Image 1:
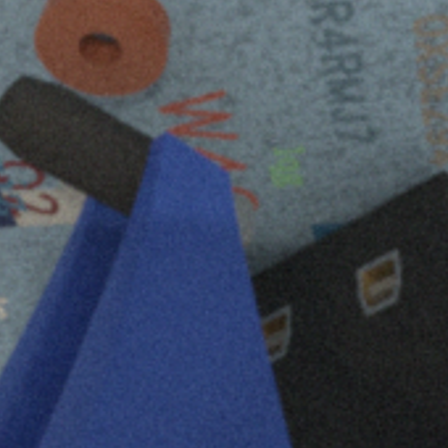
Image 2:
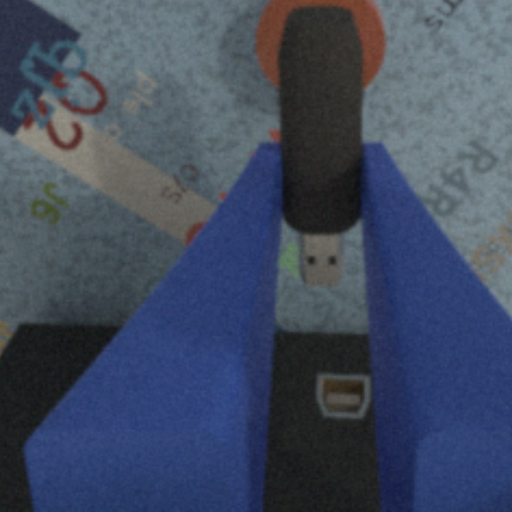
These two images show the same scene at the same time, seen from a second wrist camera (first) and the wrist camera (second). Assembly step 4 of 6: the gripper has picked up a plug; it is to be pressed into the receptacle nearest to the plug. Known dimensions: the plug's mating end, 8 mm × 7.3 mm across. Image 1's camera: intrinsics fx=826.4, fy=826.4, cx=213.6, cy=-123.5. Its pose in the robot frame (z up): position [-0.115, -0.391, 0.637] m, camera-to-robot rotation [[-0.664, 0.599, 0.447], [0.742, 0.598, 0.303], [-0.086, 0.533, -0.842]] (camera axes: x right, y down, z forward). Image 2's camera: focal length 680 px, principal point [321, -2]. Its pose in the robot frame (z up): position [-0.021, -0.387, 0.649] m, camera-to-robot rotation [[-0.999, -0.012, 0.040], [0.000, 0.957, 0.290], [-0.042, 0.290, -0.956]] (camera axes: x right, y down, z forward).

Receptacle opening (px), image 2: [343, 395]
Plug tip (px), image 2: [322, 271]

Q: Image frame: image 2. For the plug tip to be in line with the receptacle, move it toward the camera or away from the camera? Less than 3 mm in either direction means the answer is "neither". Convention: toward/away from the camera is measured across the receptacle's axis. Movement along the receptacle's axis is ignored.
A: Away

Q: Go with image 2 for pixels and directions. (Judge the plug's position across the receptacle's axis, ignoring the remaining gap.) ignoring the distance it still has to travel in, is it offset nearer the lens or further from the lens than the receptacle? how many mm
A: nearer the lens, 4.1 mm
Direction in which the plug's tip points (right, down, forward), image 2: [0.01, 0.94, 0.35]
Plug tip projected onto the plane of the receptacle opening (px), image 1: [365, 312]
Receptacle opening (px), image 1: [379, 283]
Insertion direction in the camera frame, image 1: [0.74, 0.60, 0.30]

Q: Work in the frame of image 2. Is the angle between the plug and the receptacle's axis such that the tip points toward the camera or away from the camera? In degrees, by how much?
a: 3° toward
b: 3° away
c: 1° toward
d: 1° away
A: b

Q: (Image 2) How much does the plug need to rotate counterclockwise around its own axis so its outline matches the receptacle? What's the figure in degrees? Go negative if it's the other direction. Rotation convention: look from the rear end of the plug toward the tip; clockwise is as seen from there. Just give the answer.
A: -2

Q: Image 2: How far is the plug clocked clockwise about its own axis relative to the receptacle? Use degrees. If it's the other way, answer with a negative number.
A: -2
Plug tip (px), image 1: [239, 232]
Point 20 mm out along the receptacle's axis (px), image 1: [303, 233]
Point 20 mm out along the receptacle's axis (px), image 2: [344, 310]
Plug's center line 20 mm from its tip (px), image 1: [150, 182]
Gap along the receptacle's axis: 31.7 mm
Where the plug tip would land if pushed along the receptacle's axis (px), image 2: [322, 413]
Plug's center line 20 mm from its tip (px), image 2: [321, 174]

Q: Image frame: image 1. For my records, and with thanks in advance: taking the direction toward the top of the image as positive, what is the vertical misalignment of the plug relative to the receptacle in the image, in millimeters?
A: -5.7 mm

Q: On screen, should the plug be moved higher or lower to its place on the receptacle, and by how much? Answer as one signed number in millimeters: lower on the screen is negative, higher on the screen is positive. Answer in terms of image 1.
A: +5.7 mm

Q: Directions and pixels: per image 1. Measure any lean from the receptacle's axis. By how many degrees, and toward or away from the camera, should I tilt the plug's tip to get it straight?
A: 2 degrees, toward the camera.

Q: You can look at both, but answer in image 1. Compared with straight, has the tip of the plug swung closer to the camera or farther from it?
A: farther
